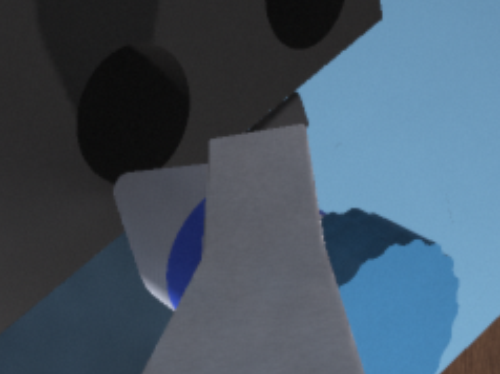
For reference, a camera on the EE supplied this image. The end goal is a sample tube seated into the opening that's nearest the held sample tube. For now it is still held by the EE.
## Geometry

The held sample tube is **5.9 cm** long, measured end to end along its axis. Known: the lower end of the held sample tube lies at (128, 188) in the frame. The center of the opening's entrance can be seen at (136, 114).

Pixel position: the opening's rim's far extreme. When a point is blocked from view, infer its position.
(183, 136)
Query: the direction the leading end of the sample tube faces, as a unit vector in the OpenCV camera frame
[-0.61, -0.35, 0.71]
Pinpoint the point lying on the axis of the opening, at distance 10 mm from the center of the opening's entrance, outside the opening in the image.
(174, 128)
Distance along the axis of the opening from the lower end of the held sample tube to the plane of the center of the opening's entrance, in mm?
2.5 mm
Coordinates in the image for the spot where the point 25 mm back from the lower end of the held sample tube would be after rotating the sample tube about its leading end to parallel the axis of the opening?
(229, 233)
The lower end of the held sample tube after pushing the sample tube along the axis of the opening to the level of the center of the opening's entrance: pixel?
(119, 184)
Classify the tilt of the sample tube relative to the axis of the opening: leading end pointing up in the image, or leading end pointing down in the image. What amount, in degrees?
5 degrees up
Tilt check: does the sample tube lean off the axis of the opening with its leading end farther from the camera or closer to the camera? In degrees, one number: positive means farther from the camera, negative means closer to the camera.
4
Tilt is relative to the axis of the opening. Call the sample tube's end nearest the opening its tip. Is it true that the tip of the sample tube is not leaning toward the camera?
Yes
